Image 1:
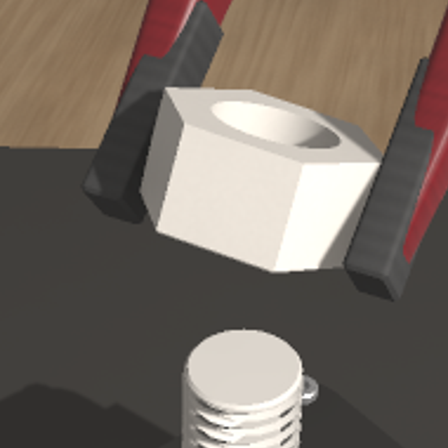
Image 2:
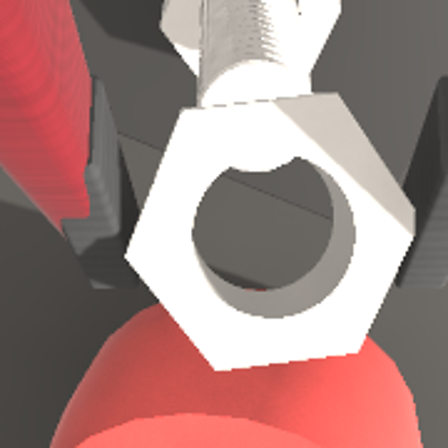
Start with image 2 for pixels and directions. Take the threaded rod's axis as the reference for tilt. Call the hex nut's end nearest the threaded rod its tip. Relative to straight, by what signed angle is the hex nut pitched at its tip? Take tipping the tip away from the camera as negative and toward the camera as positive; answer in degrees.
-23°

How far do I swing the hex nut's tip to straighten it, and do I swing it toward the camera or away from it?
23°, toward the camera

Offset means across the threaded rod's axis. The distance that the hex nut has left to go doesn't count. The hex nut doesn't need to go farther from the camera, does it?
No, it doesn't.

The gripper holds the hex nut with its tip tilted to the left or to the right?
The tip is tilted to the left.

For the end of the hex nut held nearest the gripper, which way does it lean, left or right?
right

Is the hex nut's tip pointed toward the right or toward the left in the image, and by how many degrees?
Toward the left, 5°
